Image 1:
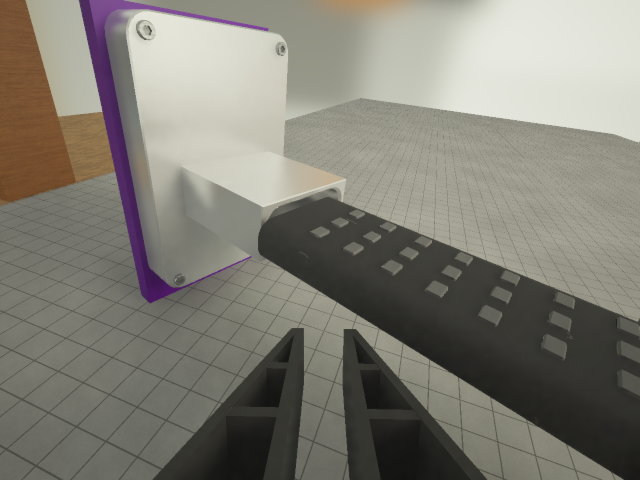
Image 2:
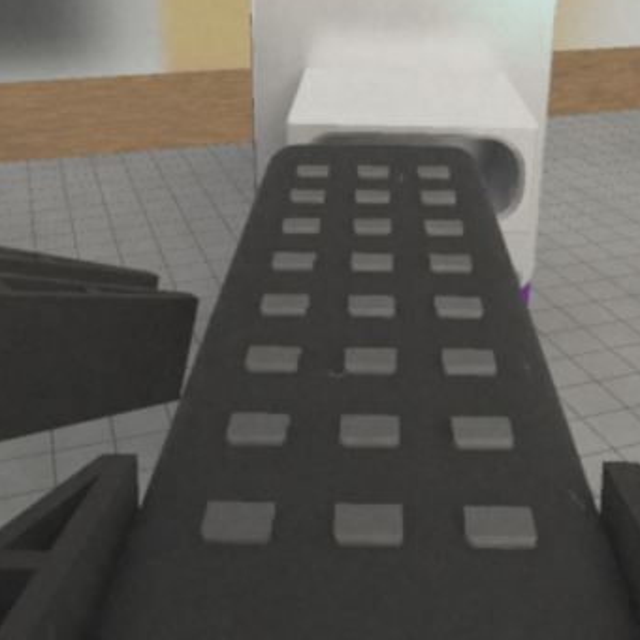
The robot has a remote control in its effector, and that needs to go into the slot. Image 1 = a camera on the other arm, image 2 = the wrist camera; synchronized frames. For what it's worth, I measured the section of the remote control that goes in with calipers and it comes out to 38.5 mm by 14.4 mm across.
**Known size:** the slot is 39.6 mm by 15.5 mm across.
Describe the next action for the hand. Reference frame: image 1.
Shift the remote control 4 mm toward the top of the picture and 6 mm to the far side. Then guide it straight in.
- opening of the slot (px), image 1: (307, 217)
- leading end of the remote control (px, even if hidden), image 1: (298, 224)
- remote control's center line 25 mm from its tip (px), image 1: (356, 252)
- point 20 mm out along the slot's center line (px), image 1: (351, 237)
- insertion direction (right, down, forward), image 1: [-0.76, -0.38, 0.53]
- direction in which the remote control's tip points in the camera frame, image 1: [-0.76, -0.38, 0.53]
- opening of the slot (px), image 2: (410, 179)
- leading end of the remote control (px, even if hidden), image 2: (373, 182)
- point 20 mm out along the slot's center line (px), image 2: (414, 218)
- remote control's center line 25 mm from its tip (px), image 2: (372, 233)
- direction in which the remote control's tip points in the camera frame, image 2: [0.02, -0.33, 0.94]
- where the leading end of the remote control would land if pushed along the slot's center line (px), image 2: (373, 179)
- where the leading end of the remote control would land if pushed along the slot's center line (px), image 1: (295, 222)

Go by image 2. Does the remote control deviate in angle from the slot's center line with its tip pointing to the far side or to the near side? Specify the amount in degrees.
0.0°
